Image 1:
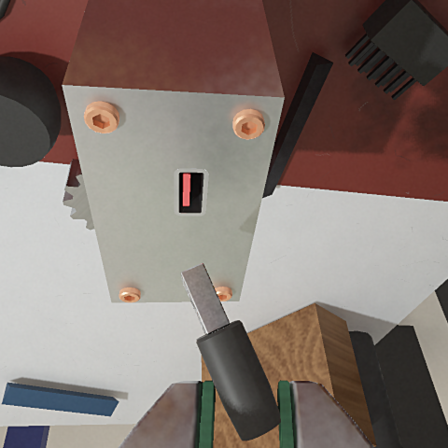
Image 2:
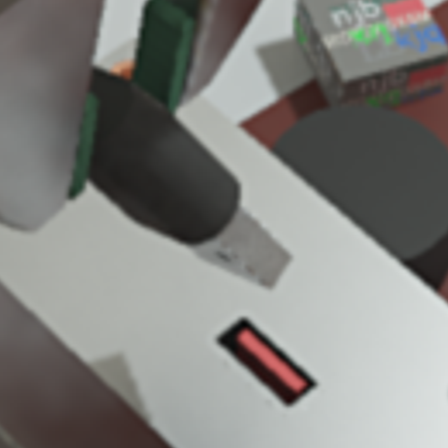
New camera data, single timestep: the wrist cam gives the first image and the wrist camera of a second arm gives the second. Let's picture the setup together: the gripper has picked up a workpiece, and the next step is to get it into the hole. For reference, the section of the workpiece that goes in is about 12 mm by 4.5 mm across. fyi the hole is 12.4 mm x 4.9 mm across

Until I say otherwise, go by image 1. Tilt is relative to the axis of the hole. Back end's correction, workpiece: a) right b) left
b
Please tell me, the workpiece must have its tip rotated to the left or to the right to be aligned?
To the right.
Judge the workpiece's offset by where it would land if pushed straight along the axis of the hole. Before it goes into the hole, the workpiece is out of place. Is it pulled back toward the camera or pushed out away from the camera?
Pushed out
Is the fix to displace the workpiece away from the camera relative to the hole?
No
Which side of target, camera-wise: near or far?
Far.
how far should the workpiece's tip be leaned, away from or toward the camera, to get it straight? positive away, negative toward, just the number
+26°
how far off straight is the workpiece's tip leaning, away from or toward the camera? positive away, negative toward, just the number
-26°
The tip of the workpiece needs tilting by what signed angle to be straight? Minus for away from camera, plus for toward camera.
-26°
